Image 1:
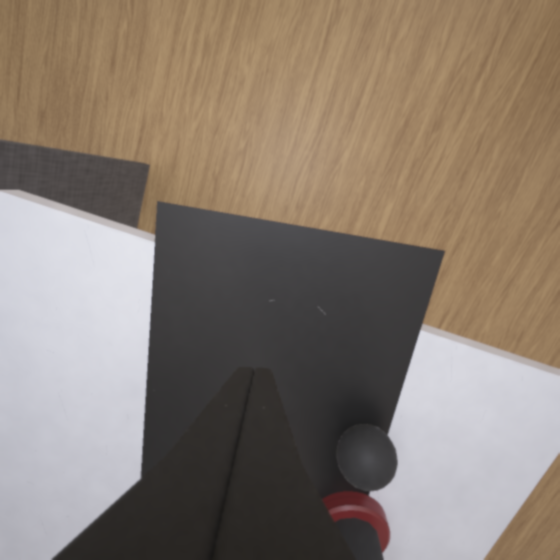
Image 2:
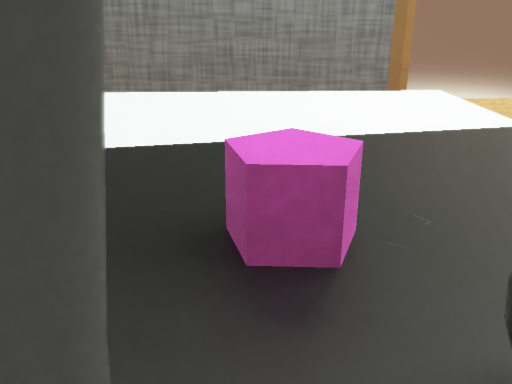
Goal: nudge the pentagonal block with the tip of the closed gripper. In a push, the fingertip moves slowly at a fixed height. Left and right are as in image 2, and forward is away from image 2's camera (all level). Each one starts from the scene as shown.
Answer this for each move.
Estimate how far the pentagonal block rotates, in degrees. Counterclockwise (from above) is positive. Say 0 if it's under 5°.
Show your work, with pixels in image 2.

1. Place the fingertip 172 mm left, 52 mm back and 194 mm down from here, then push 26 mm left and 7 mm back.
Center of mass: (292, 193)
Path: (403, 193) to (334, 200)
Looking along the push, its line passes 1 mm left of the center of mass.
That leaves almost no lever to turn it.
Answer: 0

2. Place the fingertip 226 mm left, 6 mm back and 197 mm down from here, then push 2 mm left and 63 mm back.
Center of mass: (292, 193)
Path: (257, 163) to (250, 220)
Looking along the push, its line passes 14 mm right of the center of mass.
Pushing on the right turns it counterclockwise.
Answer: 42

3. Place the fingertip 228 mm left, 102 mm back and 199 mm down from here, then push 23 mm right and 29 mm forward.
Center of mass: (292, 193)
Path: (250, 277) to (320, 232)
Looking along the push, its line passes 13 mm right of the center of mass.
Pushing on the right turns it counterclockwise.
Answer: 19

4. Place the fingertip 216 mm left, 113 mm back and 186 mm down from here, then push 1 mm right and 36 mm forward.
Center of mass: (292, 193)
Path: (299, 252) to (294, 197)
The line of the push goes through the center of mass.
That leaves almost no lever to turn it.
Answer: 0
